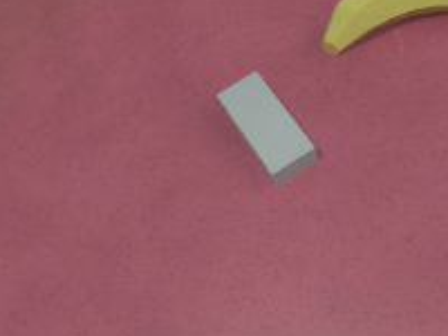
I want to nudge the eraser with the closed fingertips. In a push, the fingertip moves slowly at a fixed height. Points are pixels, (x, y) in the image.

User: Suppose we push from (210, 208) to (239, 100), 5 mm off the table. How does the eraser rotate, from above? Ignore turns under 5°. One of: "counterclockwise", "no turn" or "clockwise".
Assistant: clockwise

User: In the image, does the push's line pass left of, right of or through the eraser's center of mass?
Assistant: Left of it

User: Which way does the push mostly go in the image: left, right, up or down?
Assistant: up
